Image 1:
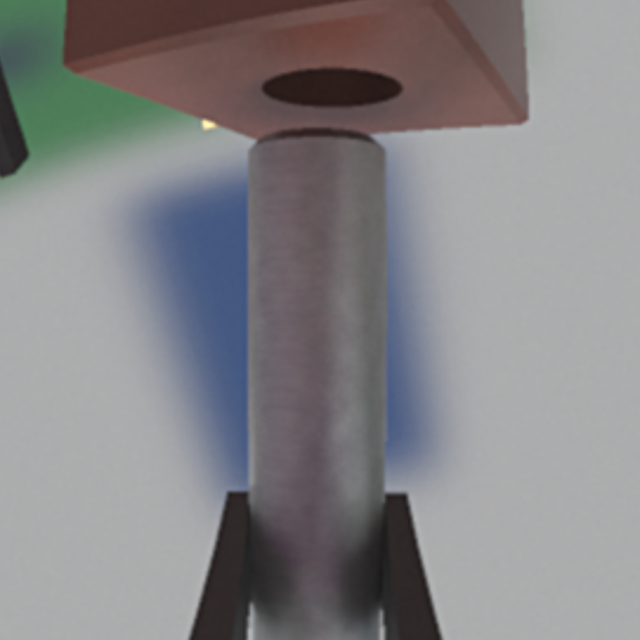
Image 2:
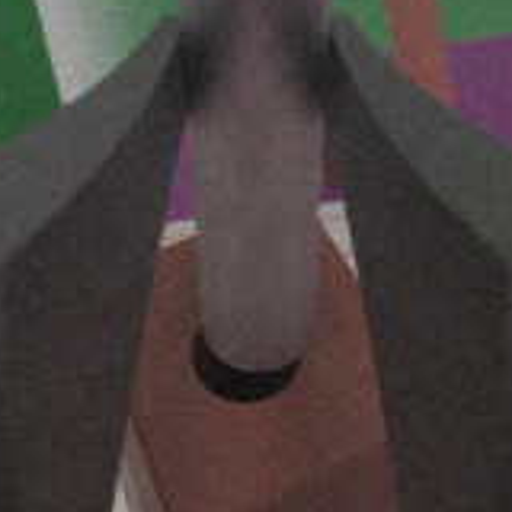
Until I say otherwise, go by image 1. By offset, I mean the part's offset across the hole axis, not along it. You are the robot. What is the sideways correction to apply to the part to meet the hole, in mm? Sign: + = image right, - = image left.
+2.6 mm

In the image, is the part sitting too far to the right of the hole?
No

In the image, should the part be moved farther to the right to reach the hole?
Yes
